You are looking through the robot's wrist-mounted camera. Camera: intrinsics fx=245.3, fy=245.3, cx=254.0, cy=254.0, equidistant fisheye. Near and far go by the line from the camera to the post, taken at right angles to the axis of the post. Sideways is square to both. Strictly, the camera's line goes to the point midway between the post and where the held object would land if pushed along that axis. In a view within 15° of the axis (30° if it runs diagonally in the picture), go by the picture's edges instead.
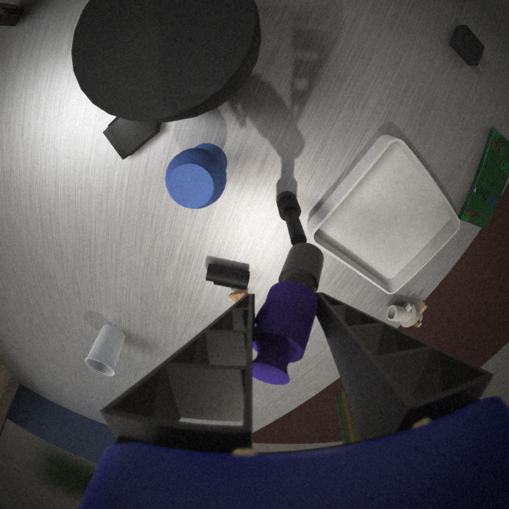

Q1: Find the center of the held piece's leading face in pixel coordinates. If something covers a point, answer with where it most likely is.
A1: (306, 257)
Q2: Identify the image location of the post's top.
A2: (299, 241)
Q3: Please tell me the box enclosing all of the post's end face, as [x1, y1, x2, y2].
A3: [291, 234, 306, 247]
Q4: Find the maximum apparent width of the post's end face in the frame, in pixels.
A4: 16 px
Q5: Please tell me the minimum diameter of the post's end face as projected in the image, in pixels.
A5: 13 px
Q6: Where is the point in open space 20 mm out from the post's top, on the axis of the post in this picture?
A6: (304, 259)
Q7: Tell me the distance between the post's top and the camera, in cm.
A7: 15.9 cm
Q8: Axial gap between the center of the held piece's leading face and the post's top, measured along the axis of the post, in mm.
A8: 14.9 mm
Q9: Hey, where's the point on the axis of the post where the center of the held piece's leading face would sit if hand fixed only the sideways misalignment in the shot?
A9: (302, 254)
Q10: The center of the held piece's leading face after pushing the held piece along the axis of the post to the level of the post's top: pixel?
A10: (302, 243)
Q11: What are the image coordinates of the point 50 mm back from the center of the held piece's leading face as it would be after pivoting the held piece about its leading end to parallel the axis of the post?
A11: (324, 322)
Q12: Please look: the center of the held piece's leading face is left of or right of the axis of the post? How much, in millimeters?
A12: right, 1.3 mm
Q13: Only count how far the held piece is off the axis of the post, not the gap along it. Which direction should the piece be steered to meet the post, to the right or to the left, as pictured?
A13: It should be steered to the left.
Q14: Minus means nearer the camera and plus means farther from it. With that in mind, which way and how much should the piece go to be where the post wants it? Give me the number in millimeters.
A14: -2.8 mm
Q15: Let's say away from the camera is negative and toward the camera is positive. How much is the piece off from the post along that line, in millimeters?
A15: -2.8 mm
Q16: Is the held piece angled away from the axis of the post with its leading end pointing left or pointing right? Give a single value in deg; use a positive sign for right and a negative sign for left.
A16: 20
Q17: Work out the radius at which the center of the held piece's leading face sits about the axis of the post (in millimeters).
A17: 3.1 mm
